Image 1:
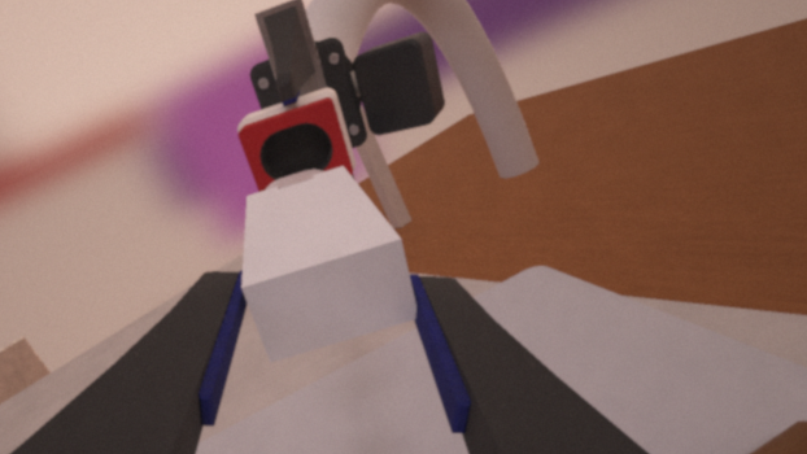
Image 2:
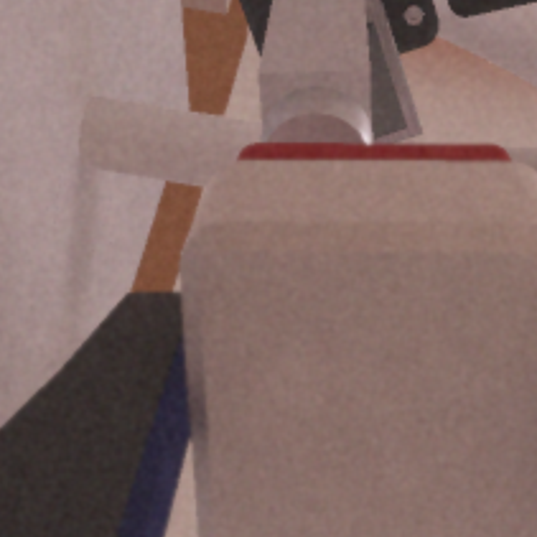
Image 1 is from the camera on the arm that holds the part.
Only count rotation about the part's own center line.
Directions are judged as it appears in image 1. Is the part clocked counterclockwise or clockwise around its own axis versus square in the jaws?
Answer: counterclockwise
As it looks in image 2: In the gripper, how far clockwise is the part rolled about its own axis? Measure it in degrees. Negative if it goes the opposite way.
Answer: 17
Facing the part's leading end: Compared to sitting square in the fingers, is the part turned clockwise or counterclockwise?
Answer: clockwise
